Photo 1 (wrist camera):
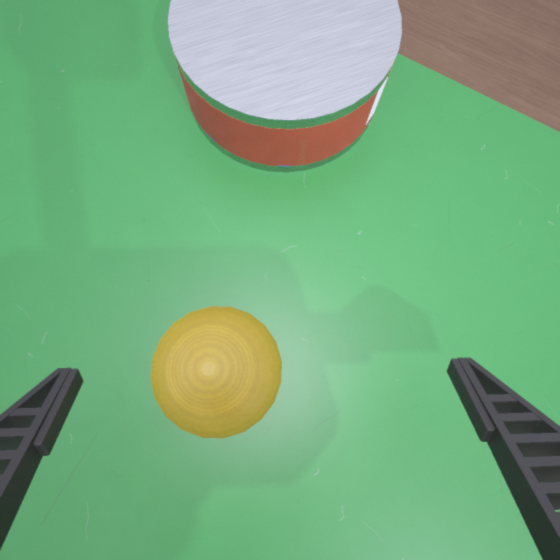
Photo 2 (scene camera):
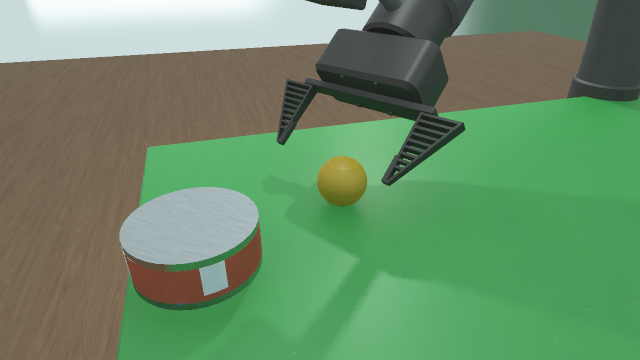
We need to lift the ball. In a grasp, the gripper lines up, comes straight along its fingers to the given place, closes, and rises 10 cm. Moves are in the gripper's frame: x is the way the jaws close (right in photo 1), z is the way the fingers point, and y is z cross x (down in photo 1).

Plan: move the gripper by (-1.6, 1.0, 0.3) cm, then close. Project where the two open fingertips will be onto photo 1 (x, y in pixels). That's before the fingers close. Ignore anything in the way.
(41, 387) and (385, 377)

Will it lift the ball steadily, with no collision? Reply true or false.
true

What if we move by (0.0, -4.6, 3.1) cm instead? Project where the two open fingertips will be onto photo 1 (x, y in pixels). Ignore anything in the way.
(74, 181) and (447, 176)

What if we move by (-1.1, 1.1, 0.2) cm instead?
(56, 393) and (401, 383)

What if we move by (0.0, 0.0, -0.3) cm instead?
(77, 382) and (452, 372)

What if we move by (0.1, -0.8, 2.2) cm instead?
(102, 304) and (429, 297)

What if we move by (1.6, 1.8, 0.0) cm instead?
(150, 411) and (482, 401)
